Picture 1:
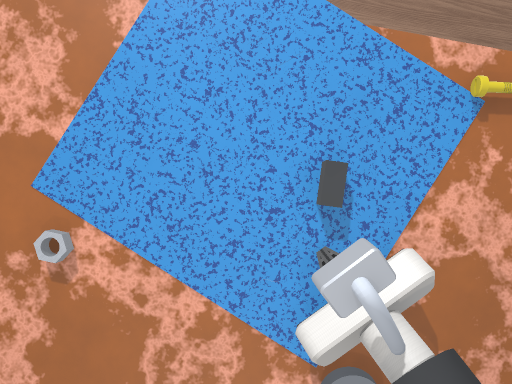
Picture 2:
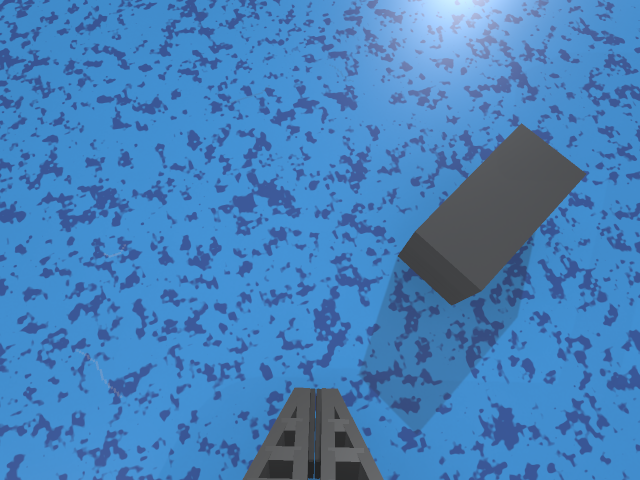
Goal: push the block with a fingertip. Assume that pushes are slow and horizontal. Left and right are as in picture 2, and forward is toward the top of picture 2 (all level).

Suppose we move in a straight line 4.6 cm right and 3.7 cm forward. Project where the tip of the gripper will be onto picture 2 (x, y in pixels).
[461, 273]

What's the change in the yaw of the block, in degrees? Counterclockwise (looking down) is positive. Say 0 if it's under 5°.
13
